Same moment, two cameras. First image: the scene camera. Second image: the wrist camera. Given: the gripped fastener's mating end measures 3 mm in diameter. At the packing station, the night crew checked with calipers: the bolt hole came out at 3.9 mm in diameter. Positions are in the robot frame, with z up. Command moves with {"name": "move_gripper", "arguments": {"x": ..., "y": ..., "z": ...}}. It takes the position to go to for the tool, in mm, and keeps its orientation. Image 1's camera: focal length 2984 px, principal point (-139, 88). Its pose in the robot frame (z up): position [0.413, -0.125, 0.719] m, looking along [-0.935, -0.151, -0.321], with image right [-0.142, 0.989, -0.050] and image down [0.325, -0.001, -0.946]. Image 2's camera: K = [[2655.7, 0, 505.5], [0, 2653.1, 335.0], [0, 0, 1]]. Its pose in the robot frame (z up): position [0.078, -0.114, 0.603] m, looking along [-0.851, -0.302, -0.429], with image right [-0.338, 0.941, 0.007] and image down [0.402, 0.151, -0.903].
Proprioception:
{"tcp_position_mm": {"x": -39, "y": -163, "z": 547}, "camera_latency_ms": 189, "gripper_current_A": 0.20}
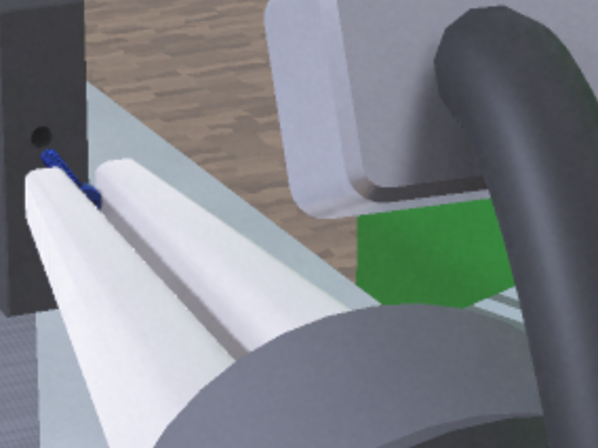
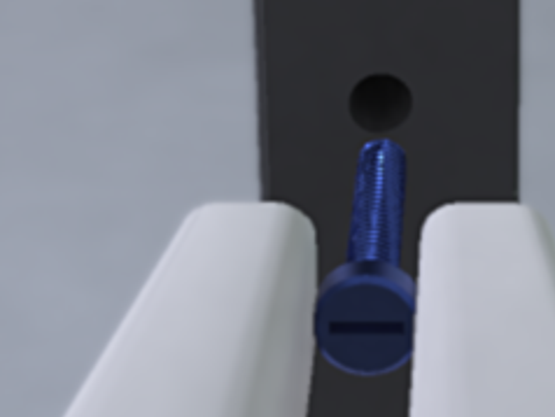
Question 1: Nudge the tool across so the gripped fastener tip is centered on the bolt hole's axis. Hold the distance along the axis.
{"name": "move_gripper", "arguments": {"x": -39, "y": -163, "z": 549}}
